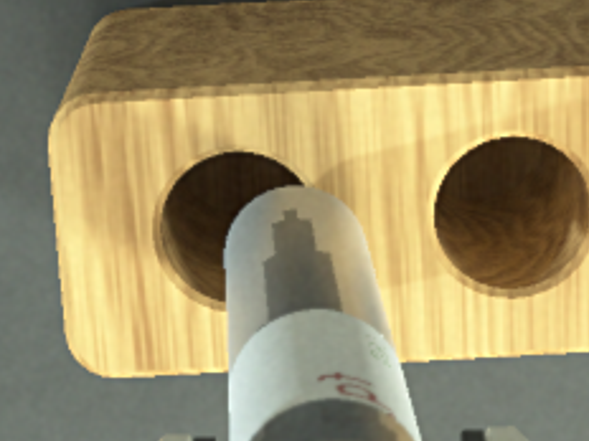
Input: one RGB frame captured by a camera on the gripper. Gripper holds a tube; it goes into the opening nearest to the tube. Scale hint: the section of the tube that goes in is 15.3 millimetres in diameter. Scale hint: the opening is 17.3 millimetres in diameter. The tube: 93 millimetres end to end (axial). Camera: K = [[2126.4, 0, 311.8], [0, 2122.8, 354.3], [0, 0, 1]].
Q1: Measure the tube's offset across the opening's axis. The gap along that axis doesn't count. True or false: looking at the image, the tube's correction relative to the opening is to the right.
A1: False

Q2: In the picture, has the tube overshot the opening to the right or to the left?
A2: It has overshot to the right.

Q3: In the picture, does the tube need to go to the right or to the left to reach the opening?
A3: It needs to go to the left.

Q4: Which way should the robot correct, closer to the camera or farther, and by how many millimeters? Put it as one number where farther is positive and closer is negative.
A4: -1.5 mm

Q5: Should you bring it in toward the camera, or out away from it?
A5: In toward the camera

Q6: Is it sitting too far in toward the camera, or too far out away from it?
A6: Too far out away from it
